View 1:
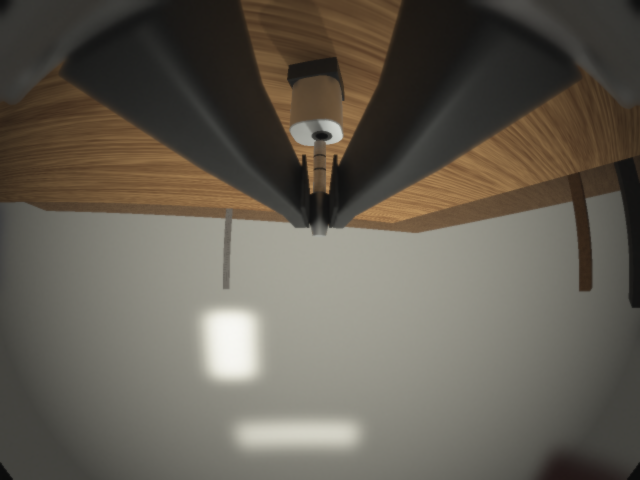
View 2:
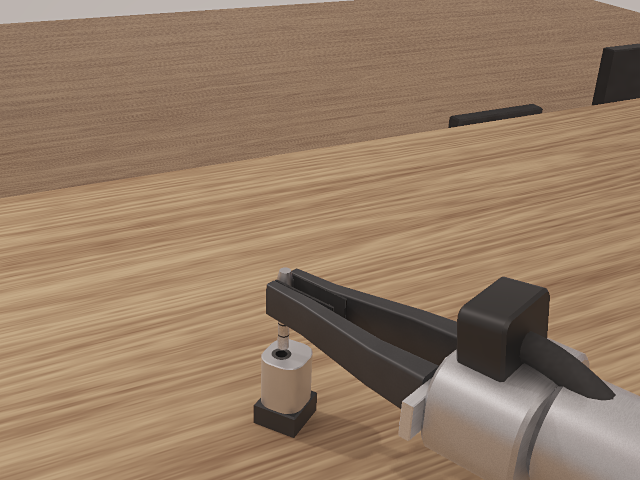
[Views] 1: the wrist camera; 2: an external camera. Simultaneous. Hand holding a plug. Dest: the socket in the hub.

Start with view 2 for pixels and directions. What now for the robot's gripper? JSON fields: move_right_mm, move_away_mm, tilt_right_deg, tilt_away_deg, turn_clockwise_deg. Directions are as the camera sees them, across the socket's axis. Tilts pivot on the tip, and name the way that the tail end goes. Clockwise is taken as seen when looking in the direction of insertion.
{"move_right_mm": -0.9, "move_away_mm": -0.6, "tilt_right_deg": 0, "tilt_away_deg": 0, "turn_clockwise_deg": 0}
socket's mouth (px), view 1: [321, 136]
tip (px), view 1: [319, 141]
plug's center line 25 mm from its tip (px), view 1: [319, 185]
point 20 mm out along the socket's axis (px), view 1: [321, 169]
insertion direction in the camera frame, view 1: [0.01, -0.99, 0.12]
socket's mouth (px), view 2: [281, 353]
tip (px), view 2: [283, 347]
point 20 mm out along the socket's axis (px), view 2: [282, 324]
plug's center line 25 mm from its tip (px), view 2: [284, 310]
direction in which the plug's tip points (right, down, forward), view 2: [-0.04, 0.89, 0.46]
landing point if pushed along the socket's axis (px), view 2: [283, 353]
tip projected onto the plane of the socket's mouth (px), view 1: [319, 135]
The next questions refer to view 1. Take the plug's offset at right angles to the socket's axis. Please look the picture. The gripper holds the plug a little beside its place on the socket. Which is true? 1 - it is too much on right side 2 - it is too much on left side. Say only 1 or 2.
2
